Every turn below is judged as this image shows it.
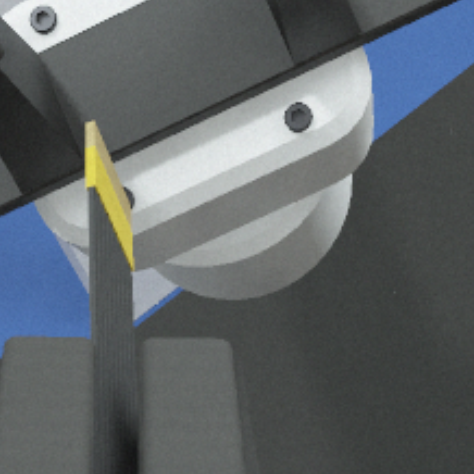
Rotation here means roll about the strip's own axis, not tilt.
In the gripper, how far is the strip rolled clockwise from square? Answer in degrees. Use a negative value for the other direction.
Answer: -20

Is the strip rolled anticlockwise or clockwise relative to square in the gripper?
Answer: anticlockwise
